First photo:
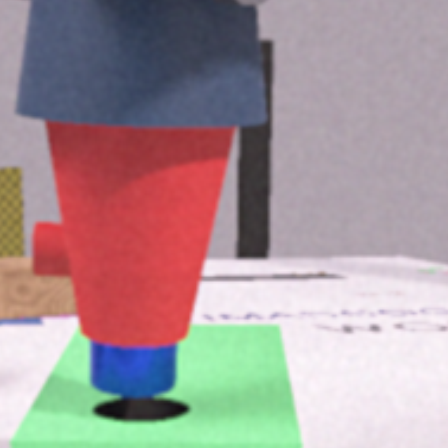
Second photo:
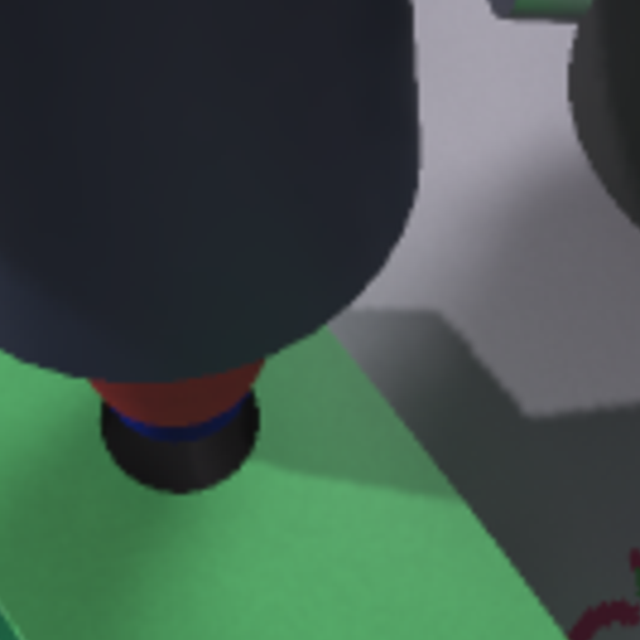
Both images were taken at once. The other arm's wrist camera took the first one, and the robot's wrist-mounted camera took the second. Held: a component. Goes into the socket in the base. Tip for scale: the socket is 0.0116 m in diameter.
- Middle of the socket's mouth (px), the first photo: [141, 409]
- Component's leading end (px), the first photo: [132, 384]
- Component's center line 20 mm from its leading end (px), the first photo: [137, 207]
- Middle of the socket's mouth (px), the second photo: [179, 417]
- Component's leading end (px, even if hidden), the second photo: [178, 377]
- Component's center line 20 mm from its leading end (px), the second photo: [161, 233]
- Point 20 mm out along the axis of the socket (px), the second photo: [184, 289]
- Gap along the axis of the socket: 3.3 mm
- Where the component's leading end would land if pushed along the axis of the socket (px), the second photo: [177, 395]
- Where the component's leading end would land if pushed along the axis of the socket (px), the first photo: [133, 412]
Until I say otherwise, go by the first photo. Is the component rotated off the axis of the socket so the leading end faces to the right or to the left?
Left
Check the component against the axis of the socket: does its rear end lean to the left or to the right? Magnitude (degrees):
2.5° right
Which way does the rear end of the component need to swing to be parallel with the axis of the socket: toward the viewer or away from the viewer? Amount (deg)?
2.4° away
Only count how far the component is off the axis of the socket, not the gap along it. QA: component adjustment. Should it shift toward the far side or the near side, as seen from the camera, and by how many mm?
Far side, 1.4 mm
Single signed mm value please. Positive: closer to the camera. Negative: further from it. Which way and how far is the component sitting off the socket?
1.4
